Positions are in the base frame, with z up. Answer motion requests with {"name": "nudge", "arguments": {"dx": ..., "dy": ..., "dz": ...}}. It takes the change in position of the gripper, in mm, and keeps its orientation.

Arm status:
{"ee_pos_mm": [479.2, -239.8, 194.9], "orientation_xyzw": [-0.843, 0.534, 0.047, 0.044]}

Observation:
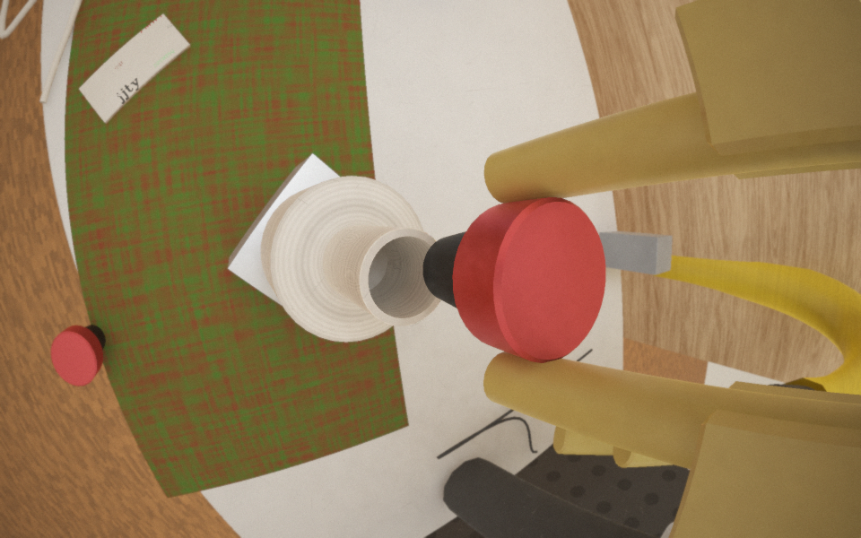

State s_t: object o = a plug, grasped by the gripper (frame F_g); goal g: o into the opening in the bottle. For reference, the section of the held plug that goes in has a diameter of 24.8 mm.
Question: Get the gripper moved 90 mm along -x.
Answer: {"name": "nudge", "arguments": {"dx": -90.0, "dy": 0.0, "dz": 0.0}}
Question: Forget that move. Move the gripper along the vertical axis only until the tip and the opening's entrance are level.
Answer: {"name": "nudge", "arguments": {"dx": 0.0, "dy": 0.0, "dz": -7.1}}
